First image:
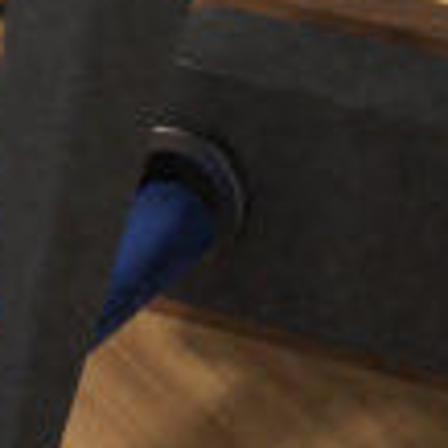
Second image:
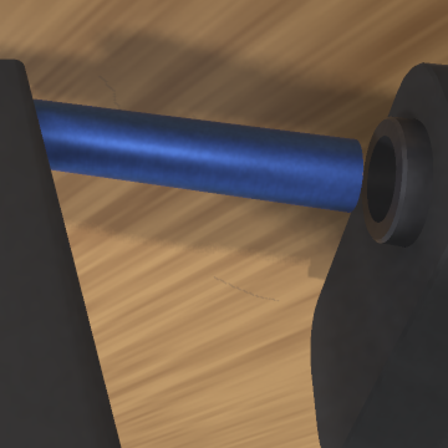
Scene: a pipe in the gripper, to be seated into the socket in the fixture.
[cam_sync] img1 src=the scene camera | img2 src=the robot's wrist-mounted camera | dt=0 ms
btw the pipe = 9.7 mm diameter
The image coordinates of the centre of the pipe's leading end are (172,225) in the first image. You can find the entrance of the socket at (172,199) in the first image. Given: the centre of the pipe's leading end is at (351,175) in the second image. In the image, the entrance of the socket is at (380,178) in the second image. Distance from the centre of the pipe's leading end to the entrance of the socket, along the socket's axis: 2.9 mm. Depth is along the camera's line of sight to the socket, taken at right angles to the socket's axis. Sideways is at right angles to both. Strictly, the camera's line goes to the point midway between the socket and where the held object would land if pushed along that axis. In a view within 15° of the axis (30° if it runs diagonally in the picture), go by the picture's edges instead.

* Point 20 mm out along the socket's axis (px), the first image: (86,266)
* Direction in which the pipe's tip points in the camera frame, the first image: [0.35, -0.32, 0.88]
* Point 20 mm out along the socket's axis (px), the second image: (219,157)
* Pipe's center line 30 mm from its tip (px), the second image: (122,145)
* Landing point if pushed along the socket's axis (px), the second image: (375,178)
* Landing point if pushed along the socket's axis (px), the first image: (184,215)
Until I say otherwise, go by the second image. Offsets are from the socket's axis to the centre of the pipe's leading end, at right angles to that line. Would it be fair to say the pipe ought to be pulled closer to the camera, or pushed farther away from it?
pulled
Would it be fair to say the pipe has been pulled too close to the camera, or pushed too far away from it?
pushed
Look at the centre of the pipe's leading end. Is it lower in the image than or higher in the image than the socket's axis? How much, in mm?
Lower, 0.1 mm
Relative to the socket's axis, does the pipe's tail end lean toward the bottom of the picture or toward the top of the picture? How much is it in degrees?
0°
